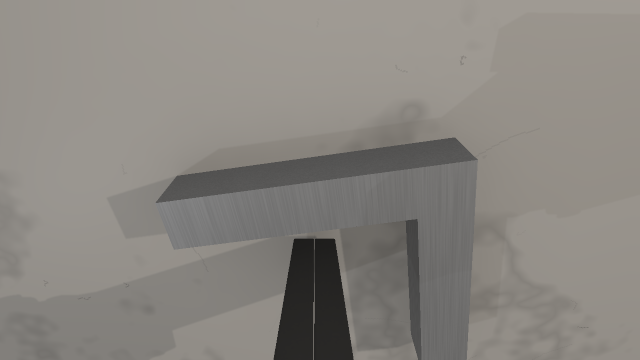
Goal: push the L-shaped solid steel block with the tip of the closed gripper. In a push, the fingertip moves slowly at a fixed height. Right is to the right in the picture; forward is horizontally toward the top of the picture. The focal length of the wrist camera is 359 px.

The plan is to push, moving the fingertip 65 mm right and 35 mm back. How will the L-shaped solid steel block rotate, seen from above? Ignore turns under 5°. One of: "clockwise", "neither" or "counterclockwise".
counterclockwise

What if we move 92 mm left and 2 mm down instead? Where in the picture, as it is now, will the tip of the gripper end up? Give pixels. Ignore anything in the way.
[36, 260]
